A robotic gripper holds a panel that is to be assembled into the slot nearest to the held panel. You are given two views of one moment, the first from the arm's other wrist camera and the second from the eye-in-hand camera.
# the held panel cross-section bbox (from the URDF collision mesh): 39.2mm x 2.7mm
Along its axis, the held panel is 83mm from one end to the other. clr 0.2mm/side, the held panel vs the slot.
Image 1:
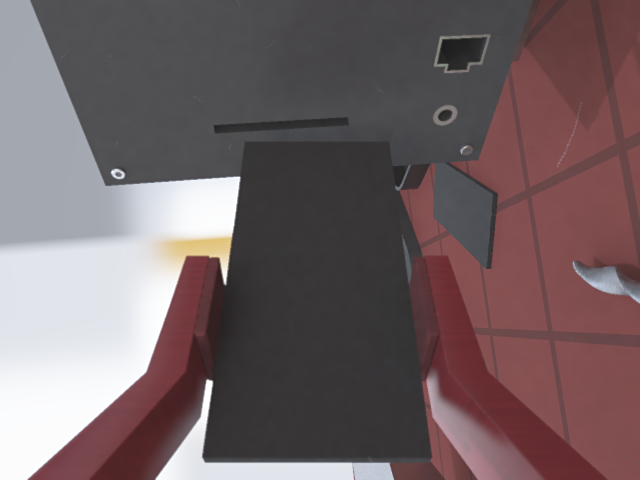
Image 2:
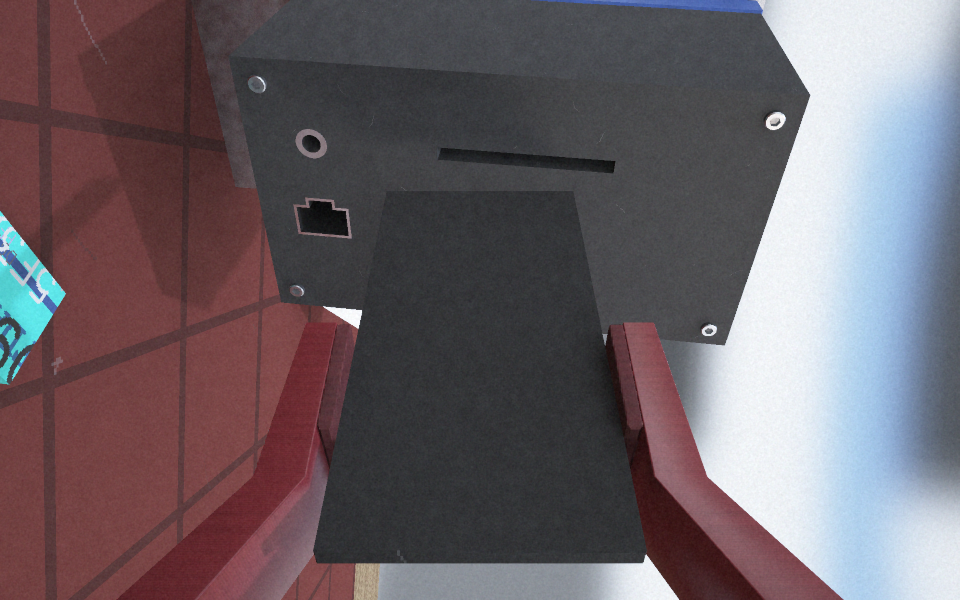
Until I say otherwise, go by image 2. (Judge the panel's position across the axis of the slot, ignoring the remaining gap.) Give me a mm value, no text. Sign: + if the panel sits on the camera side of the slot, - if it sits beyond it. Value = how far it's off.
-3.5
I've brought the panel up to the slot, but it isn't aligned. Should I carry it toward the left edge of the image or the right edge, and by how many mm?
The right edge, 8.1 mm
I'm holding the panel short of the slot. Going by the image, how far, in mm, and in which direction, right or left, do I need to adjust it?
8.1 mm, right
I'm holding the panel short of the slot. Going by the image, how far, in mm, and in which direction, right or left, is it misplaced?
8.1 mm, left
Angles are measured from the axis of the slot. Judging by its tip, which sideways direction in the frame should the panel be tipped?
Right
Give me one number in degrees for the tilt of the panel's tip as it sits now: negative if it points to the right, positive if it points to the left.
+7°
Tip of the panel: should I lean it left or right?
Right.
